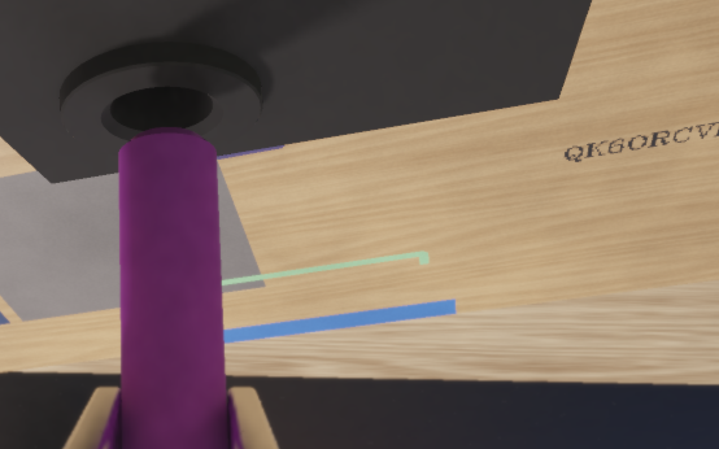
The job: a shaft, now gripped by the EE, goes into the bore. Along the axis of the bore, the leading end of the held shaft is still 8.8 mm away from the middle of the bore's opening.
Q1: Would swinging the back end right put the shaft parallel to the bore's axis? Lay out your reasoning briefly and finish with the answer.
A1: Leading end at [167, 143]
30 mm back along its center line: [172, 326]
If it were straight, that would be at [179, 326]
The difference has a component of 7.1 px left
At about 6.58 px/mm, that's 7.1 / 6.58 = 1.1 mm
Its back end leans asin(1.1 / 30) = 2° that way, so its leading end points right
Answer: yes

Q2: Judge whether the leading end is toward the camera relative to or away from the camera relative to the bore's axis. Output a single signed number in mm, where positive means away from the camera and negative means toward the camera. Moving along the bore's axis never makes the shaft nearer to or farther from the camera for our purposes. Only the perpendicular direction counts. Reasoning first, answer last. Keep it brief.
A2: Leading end at [167, 143], bore at [162, 117]
Gap along the axis ≈ 8.8 mm
Pushed straight in, it lands at [164, 93]
Its miss has a component of 23.5 px toward the camera
Scale that way ≈ 2.88 px/mm
Offset = 23.5 / 2.88 = 8.2 mm
Answer: -8.2

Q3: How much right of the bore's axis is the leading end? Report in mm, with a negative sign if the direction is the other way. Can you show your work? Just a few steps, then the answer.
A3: Leading end at [167, 143], bore at [162, 117]
Gap along the axis ≈ 8.8 mm
Pushed straight in, it lands at [164, 93]
Its miss has a component of 3.3 px right
Scale that way ≈ 6.01 px/mm
Offset = 3.3 / 6.01 = 0.5 mm
Answer: 0.5
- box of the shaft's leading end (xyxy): [131, 127, 203, 159]
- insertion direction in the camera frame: [-0.07, -0.97, 0.22]
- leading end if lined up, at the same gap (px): [165, 165]
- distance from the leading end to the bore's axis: 8.2 mm
